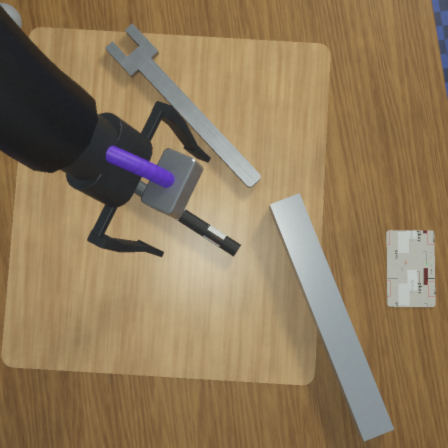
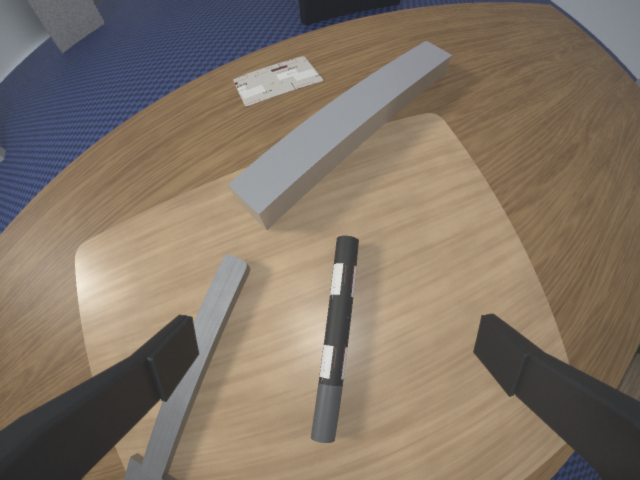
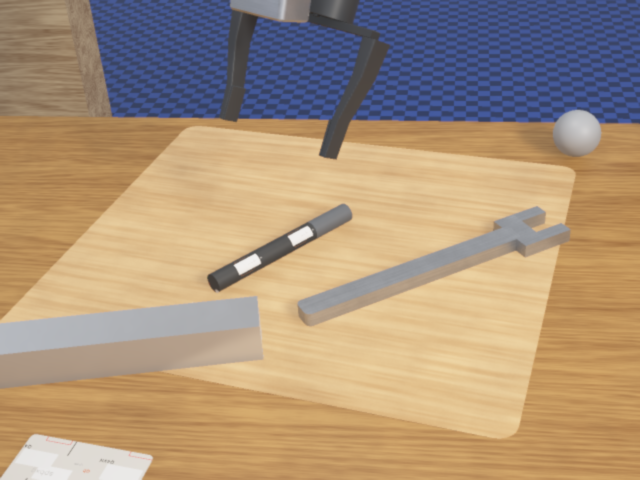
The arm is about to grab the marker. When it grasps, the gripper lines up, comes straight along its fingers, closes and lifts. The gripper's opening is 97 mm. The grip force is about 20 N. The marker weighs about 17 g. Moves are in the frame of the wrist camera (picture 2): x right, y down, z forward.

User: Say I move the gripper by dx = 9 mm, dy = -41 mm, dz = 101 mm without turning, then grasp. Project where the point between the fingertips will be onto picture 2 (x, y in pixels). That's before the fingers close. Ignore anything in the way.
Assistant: (343, 227)

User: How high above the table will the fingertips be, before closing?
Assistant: 25 mm

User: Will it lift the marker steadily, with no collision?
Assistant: No

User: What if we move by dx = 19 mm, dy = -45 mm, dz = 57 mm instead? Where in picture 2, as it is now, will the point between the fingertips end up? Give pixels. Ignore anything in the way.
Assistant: (370, 214)

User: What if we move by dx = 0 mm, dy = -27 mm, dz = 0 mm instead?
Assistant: (340, 257)

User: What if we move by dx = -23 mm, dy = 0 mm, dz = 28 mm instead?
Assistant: (279, 318)
